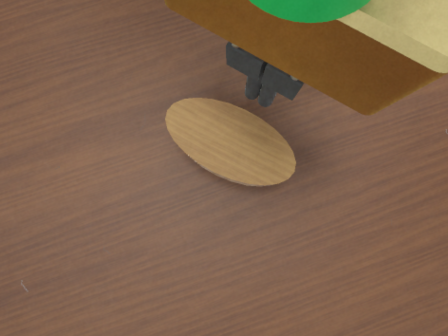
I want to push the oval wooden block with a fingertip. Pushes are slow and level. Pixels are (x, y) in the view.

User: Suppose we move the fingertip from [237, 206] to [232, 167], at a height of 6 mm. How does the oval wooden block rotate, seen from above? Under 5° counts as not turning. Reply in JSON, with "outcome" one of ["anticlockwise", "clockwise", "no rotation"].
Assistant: {"outcome": "no rotation"}
